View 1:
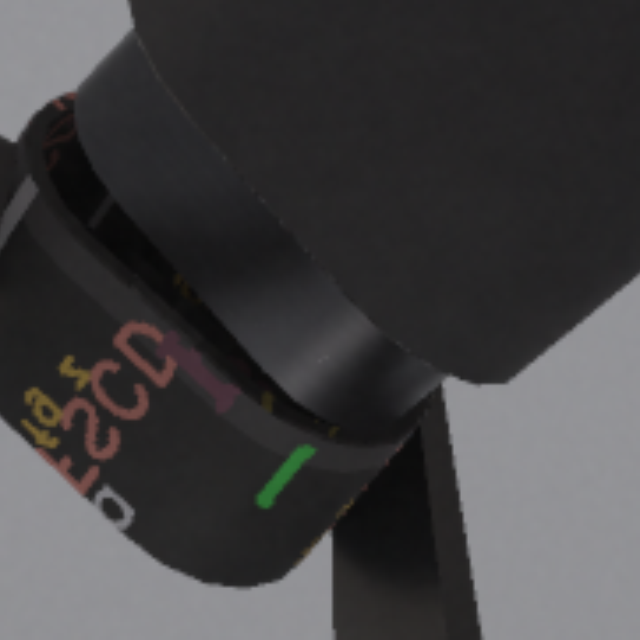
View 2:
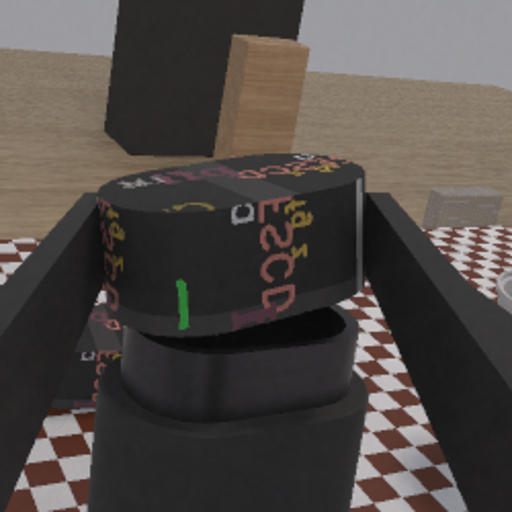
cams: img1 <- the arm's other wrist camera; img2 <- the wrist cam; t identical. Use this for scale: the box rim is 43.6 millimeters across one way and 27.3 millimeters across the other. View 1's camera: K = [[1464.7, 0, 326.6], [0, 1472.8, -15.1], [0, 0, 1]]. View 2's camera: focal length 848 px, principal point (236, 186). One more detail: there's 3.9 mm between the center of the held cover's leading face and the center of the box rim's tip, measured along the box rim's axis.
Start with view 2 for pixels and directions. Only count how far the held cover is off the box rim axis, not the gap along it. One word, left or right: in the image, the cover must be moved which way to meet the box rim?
right

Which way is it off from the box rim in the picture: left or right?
Left

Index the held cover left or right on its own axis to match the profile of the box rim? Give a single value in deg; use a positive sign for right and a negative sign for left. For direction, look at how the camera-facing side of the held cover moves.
-1

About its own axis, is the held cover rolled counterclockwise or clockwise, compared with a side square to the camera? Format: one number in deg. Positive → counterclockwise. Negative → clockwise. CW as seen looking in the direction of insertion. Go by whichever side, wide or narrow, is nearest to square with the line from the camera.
28

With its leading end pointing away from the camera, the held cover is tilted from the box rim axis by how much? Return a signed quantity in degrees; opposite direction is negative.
2

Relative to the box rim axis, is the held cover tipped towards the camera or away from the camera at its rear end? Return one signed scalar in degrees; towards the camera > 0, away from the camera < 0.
2

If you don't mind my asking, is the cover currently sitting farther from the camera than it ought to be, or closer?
farther

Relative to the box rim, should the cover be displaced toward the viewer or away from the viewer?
Toward the viewer

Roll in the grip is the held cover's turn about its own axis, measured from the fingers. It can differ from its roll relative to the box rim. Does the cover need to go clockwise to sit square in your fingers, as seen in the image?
Yes

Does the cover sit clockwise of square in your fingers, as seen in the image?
No

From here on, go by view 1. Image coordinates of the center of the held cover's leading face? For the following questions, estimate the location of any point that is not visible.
(236, 251)

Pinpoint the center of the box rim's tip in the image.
(248, 237)

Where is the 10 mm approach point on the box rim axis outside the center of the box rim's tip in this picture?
(182, 300)

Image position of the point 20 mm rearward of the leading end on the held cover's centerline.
(137, 384)

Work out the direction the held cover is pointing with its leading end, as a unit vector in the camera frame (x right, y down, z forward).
[0.54, -0.76, -0.37]

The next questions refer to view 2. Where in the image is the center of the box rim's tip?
(245, 317)

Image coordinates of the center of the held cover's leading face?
(238, 290)

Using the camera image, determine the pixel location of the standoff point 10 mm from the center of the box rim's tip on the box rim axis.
(252, 264)

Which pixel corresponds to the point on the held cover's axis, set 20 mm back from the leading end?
(234, 184)

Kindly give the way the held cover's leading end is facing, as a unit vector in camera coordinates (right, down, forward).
[0.04, 0.97, 0.24]

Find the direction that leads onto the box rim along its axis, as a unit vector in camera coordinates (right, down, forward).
[-0.12, 0.97, 0.22]

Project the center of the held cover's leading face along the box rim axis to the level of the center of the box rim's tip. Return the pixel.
(236, 309)

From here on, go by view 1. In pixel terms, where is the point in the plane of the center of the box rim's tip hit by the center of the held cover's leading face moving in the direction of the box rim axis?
(262, 227)
